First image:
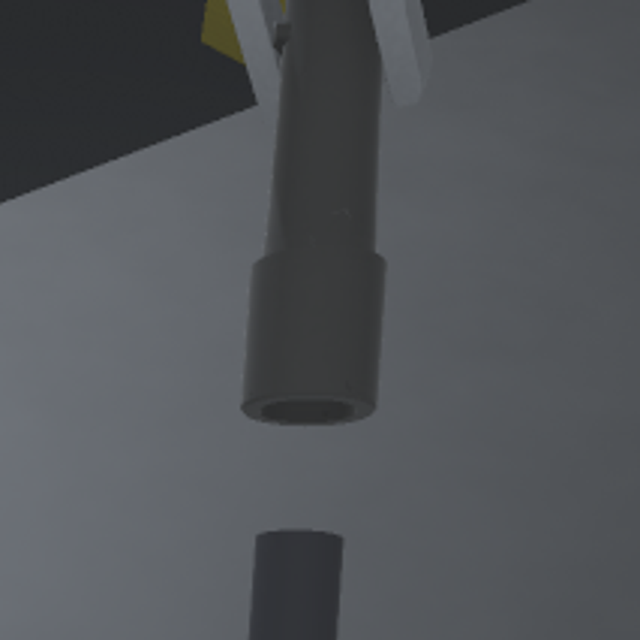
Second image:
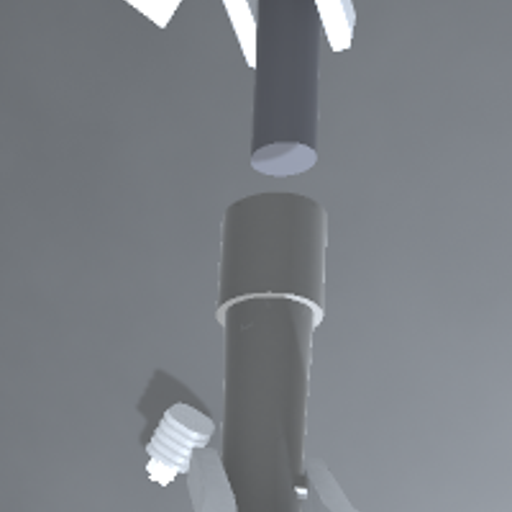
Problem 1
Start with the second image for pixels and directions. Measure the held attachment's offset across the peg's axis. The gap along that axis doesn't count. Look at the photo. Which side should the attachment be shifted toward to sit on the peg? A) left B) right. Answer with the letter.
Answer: B
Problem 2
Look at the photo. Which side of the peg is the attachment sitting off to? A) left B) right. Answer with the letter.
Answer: A
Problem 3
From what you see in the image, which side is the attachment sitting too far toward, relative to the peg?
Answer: The left
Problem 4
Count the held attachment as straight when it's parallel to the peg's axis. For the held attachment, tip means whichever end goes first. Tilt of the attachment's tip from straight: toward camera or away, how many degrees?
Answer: Away, 2°
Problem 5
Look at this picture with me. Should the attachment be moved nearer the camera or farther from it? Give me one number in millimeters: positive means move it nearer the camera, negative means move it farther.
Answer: -5.4 mm
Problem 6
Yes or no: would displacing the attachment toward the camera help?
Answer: No
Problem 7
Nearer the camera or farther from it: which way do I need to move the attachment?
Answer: Farther from it.
